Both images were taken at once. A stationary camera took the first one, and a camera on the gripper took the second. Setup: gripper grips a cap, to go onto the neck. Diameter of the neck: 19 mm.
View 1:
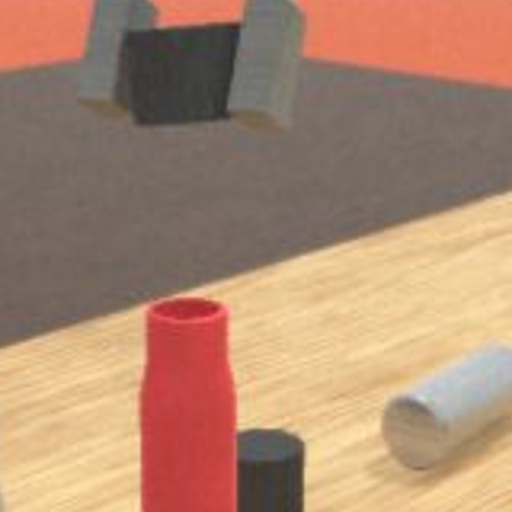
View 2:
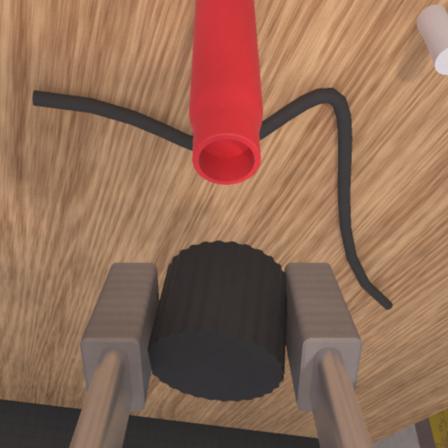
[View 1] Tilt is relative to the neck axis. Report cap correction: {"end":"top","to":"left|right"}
{"end":"top","to":"right"}

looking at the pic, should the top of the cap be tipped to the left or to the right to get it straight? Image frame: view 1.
right
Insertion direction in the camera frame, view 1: [-0.01, 0.98, 0.22]
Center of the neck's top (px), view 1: (186, 309)
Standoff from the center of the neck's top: 43.3 mm

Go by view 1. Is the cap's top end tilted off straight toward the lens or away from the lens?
Away from the lens, 7 degrees.
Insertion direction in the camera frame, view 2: [0.00, -0.80, 0.60]
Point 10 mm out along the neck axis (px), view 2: (226, 187)
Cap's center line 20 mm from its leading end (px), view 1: (184, 30)
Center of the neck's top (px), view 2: (226, 161)
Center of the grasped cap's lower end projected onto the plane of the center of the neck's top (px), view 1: (194, 303)

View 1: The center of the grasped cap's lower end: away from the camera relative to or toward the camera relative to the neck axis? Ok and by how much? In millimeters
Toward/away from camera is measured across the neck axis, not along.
Away, 4.5 mm

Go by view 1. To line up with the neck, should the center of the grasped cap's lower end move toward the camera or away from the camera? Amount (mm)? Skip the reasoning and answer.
Toward, 4.5 mm
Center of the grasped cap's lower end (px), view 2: (227, 282)
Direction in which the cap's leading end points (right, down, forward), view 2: [0.12, -0.75, 0.65]
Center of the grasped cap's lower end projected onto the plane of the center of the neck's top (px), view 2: (225, 147)
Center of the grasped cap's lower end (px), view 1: (192, 119)
